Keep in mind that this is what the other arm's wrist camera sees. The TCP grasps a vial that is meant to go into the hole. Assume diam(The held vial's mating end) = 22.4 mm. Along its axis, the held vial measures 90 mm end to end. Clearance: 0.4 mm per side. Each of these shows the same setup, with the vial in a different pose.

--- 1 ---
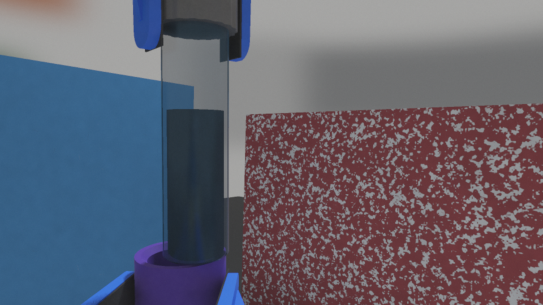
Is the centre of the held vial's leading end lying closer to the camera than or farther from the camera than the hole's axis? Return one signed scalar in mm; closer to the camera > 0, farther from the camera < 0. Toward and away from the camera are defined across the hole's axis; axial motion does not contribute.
4.2
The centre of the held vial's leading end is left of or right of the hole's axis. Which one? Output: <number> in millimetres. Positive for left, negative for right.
-5.1
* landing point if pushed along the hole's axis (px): (196, 255)

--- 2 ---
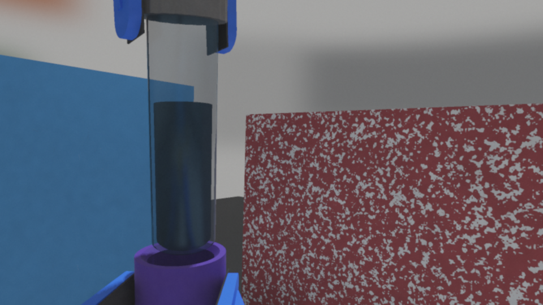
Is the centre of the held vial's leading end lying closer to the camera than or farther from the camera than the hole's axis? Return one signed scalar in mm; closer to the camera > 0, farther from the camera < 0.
-2.8
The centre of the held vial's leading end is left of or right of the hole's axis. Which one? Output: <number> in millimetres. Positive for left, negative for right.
-1.0
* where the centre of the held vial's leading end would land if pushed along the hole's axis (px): (184, 249)

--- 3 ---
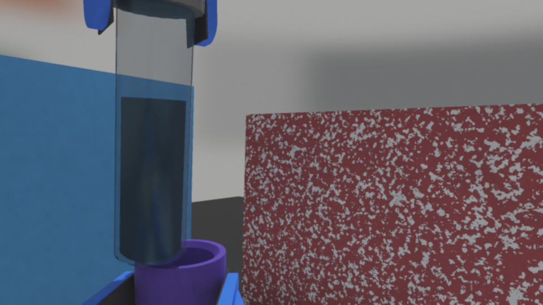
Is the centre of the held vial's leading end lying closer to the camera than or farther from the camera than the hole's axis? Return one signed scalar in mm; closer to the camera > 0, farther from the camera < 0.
8.1
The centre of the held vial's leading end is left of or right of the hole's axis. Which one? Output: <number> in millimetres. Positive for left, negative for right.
10.0
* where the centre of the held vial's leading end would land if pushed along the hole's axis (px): (151, 262)

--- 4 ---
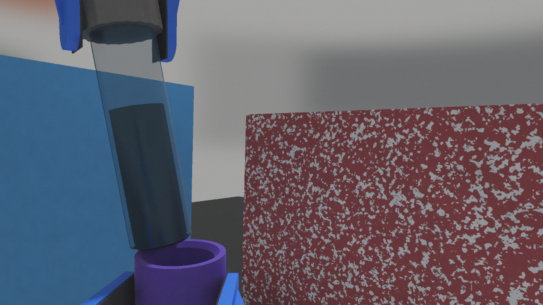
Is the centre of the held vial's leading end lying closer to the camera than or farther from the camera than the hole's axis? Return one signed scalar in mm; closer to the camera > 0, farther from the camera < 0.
-7.9
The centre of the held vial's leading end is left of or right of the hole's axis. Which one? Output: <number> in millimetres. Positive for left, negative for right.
6.8
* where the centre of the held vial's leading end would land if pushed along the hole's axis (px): (161, 246)

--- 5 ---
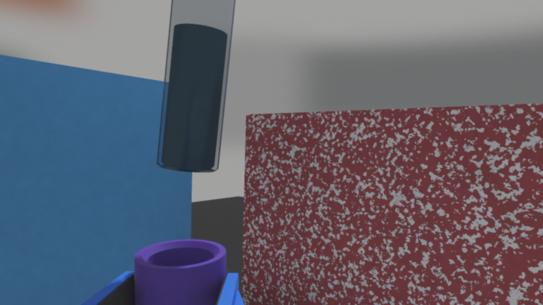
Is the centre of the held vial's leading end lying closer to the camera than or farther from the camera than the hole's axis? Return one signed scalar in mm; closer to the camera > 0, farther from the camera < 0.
-6.3
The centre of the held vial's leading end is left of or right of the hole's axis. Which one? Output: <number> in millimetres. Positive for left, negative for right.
-2.5
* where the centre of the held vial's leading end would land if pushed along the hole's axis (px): (188, 246)
